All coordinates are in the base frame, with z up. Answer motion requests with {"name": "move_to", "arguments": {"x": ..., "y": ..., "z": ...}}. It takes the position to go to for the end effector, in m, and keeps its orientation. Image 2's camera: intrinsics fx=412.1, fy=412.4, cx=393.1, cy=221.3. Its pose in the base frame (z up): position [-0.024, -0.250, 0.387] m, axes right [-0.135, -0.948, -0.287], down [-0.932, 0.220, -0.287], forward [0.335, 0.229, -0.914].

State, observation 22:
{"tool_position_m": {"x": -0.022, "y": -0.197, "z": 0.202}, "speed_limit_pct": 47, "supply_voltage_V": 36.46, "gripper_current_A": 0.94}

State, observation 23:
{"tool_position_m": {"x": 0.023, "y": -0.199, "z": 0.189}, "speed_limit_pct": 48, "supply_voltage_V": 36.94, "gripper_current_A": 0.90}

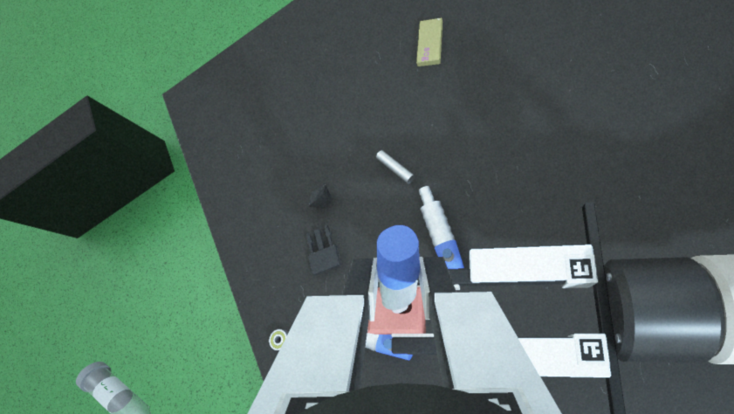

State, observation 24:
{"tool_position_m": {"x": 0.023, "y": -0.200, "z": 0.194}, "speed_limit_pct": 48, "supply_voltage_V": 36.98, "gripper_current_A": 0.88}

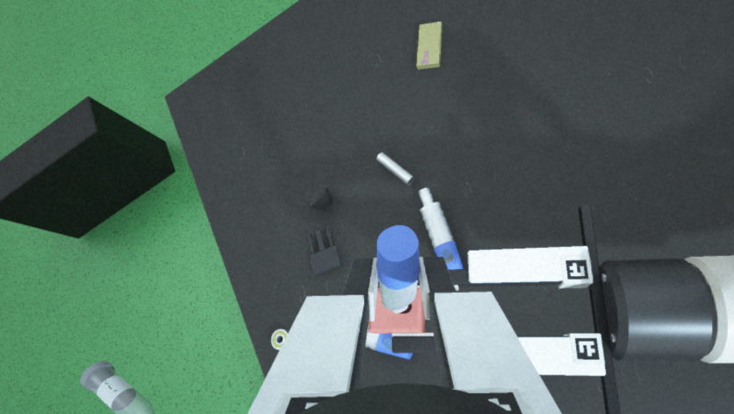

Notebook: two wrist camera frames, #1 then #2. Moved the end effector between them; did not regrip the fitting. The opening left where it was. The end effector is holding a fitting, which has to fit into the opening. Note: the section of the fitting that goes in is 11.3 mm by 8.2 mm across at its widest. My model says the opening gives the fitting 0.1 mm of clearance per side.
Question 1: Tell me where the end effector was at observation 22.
{"x": -0.022, "y": -0.197, "z": 0.202}

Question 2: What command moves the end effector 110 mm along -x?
{"name": "move_to", "arguments": {"x": -0.087, "y": -0.200, "z": 0.194}}
